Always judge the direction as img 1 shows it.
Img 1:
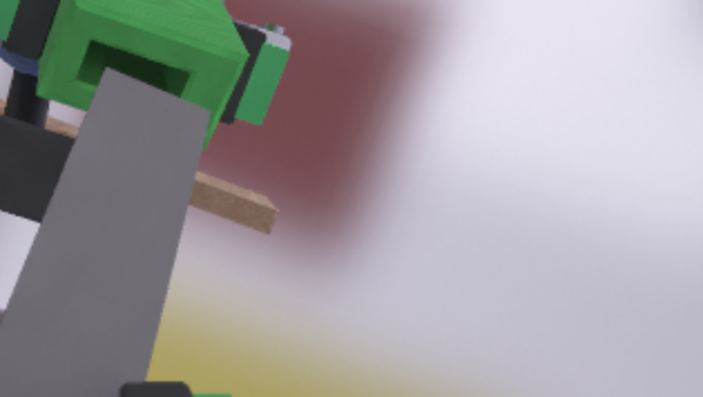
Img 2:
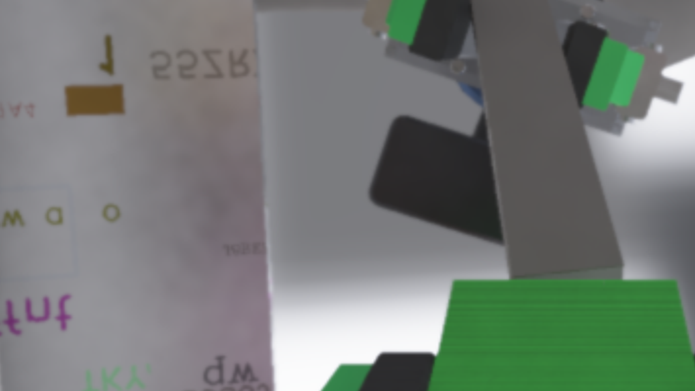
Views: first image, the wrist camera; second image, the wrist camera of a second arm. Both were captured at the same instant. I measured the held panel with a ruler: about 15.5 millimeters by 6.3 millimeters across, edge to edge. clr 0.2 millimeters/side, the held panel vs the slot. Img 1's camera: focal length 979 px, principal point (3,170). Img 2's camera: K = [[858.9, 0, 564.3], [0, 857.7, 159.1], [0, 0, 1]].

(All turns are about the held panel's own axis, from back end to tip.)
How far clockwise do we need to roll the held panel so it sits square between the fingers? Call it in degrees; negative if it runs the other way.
-17
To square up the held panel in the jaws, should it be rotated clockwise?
no
